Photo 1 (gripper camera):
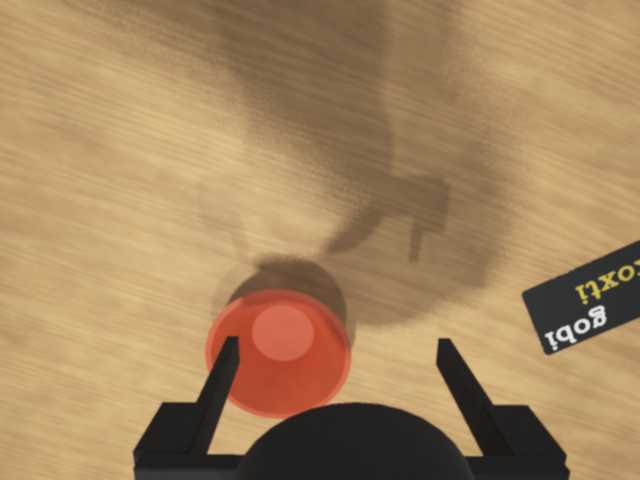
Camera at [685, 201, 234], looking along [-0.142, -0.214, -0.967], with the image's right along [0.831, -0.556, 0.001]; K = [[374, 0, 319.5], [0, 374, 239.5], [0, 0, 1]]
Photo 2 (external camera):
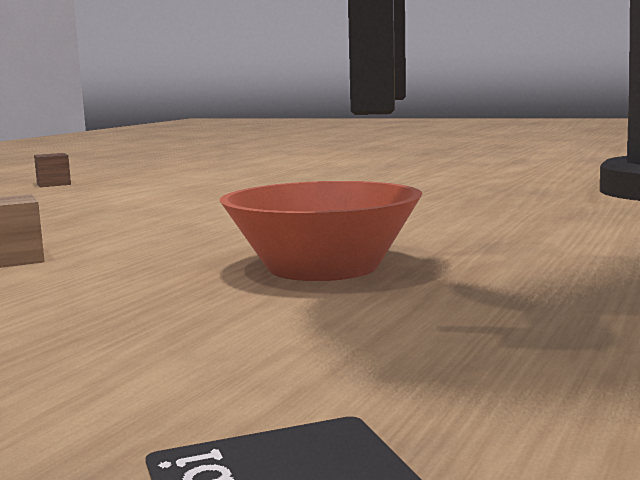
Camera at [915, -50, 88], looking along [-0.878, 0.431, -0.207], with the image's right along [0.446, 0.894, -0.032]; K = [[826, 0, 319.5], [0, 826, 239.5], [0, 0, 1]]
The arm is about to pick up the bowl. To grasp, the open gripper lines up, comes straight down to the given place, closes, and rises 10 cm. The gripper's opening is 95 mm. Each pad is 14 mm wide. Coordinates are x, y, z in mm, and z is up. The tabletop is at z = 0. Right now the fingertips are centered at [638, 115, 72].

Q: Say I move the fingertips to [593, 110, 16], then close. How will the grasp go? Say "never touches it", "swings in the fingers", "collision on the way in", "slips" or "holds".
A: holds
